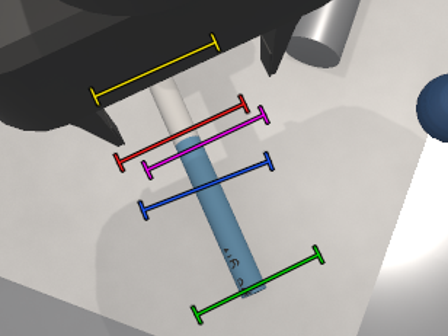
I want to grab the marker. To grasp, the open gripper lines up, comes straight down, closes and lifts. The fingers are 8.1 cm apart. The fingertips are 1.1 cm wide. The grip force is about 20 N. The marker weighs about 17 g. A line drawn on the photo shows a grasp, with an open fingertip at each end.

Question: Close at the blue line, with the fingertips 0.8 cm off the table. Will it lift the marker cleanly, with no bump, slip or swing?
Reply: Yes
